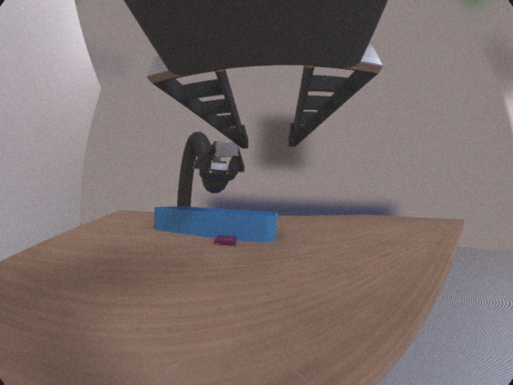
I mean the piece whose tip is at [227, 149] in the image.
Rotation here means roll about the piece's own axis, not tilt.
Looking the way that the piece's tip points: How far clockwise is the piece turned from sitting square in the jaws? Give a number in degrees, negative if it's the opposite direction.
8

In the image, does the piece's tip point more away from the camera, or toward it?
Toward
